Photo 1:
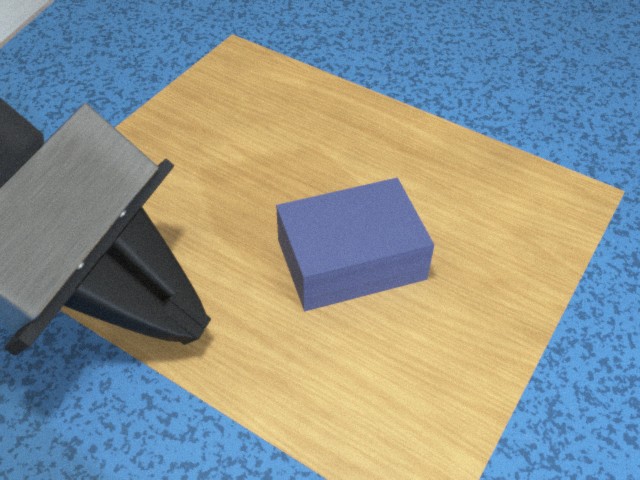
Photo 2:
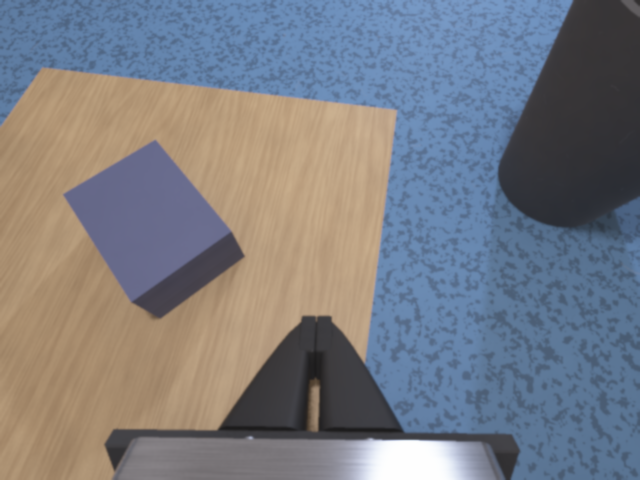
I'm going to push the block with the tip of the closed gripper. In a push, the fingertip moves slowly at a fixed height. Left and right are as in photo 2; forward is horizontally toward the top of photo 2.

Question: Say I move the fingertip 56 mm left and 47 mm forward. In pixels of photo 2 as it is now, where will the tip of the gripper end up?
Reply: [209, 238]

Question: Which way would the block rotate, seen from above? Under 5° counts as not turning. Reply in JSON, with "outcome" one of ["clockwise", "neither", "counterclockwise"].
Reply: {"outcome": "counterclockwise"}

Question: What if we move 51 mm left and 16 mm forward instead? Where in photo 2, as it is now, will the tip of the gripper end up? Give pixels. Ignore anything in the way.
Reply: [210, 297]
